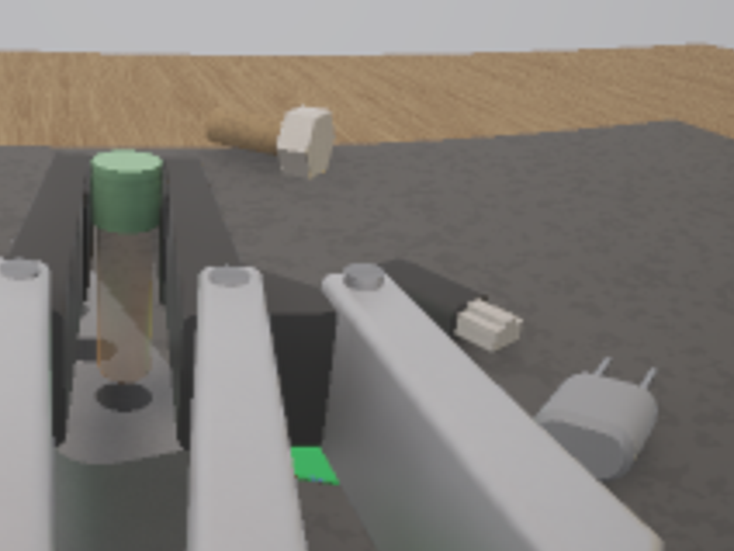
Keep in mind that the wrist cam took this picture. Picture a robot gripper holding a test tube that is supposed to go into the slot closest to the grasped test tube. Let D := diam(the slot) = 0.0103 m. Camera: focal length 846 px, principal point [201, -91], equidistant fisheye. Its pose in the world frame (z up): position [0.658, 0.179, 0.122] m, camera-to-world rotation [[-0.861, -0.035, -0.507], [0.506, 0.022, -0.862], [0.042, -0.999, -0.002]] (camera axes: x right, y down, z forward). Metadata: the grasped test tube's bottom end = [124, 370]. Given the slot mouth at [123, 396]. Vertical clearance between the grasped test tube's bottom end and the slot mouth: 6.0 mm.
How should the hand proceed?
It's lined up and straight, so push it straight in.
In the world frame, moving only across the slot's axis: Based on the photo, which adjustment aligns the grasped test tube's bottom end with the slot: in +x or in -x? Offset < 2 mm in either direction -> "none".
none
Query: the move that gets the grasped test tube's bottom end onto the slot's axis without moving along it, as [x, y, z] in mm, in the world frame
[-0.2, -0.4, 0.0]
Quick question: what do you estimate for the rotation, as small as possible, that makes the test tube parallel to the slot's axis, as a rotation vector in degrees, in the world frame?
[0, 0, 0]
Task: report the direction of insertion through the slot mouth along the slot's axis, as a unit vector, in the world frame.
[0.00, 0.00, -1.00]
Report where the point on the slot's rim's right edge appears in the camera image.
[152, 397]
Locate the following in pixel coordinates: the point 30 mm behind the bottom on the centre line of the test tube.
[125, 217]
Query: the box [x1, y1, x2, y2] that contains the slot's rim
[94, 381, 152, 411]
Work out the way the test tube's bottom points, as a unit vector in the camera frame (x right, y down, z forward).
[-0.04, 1.00, 0.00]
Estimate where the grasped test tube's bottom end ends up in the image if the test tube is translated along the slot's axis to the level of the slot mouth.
[123, 397]
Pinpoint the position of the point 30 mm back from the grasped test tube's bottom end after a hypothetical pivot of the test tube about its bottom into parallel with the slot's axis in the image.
[126, 217]
